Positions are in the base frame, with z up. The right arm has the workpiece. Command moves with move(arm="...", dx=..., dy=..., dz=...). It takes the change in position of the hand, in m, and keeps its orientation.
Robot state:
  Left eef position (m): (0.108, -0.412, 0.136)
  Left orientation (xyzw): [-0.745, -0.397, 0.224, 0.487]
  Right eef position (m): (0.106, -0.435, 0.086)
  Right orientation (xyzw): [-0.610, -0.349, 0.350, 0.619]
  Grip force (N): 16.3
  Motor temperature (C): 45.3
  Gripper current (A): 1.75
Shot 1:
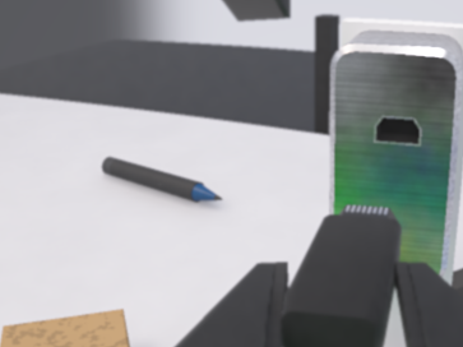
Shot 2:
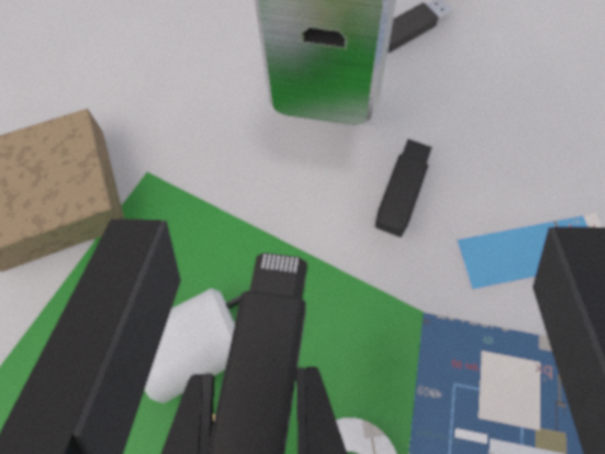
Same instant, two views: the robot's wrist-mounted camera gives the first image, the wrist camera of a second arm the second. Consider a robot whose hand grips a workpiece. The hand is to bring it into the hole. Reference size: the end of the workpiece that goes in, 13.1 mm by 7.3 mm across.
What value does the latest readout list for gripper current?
1.75 A

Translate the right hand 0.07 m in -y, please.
move(arm="right", dx=0.000, dy=-0.070, dz=0.000)
